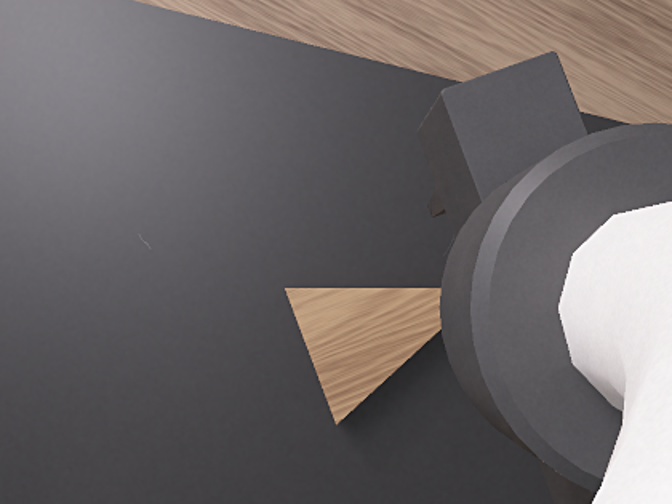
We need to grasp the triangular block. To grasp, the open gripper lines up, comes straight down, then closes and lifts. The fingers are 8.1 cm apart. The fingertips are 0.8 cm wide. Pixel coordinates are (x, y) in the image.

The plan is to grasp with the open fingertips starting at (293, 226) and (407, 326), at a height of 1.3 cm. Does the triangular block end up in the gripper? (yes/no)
no
